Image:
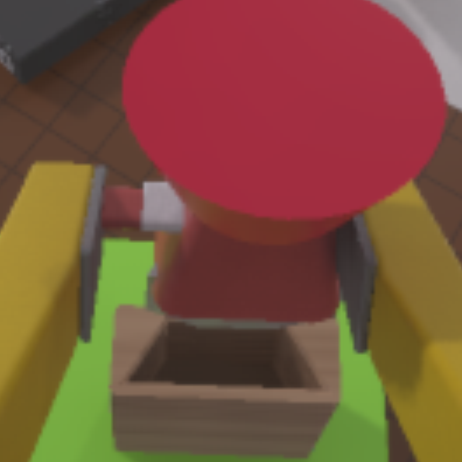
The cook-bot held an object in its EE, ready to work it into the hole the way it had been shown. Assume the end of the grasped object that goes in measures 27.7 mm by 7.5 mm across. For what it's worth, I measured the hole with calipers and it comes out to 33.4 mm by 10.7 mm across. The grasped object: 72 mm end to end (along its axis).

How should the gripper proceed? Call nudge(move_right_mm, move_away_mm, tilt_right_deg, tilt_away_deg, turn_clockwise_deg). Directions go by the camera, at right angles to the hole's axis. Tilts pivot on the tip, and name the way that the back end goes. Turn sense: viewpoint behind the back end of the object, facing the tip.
nudge(0.0, 0.0, 0, 0, 0)
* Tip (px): (234, 318)
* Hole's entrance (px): (226, 353)
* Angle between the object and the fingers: 53°
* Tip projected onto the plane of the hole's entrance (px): (226, 353)
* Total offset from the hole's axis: 0.0 mm
